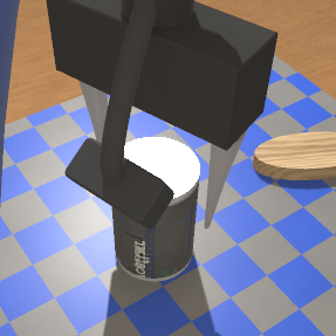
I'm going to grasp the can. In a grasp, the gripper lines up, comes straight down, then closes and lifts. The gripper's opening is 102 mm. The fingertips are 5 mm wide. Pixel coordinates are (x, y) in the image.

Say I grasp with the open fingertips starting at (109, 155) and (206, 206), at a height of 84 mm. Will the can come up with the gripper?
Yes.
